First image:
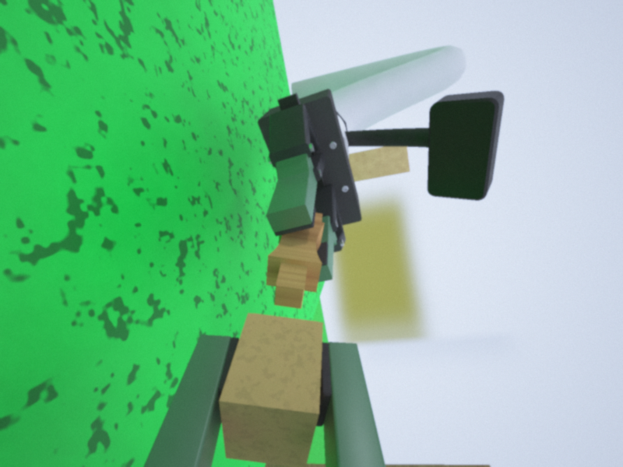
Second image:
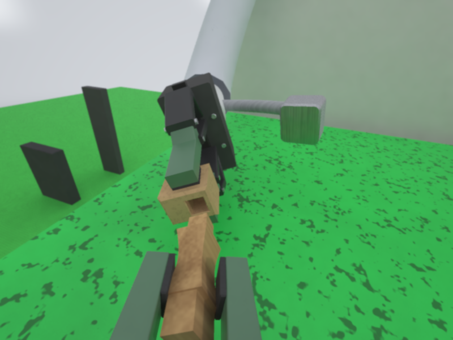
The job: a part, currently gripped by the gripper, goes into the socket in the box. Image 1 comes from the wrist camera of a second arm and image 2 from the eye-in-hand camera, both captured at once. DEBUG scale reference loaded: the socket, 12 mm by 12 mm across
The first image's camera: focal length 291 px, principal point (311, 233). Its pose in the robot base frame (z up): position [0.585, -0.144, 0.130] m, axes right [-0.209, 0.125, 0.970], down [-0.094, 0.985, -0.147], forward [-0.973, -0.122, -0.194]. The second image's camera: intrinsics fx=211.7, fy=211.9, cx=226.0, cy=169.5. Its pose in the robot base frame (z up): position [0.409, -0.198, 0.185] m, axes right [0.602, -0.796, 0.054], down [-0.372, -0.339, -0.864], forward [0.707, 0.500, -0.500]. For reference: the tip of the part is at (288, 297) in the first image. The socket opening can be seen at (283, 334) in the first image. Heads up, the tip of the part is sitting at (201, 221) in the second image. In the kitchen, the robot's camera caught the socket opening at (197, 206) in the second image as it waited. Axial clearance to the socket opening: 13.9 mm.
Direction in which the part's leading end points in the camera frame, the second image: [-0.02, -0.52, 0.86]
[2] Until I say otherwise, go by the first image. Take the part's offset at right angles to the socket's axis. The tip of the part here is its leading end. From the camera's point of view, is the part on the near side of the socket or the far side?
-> The near side.
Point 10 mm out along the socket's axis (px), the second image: (195, 217)
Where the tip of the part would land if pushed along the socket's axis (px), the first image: (283, 327)
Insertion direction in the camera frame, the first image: [-0.07, 0.54, -0.84]
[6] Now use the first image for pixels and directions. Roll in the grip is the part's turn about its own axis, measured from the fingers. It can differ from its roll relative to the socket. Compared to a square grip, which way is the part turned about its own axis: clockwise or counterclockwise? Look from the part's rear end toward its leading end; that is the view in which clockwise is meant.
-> Counterclockwise
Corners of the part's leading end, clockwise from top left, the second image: (189, 217), (206, 212), (212, 225), (196, 229)
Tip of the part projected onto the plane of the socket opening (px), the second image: (203, 205)
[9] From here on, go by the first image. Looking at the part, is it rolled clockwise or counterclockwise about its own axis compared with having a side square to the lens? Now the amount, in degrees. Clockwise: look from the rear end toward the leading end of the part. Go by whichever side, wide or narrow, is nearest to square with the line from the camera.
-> Clockwise, 2°
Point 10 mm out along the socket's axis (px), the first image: (287, 312)
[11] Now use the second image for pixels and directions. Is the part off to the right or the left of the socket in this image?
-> The right
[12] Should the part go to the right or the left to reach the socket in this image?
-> The left
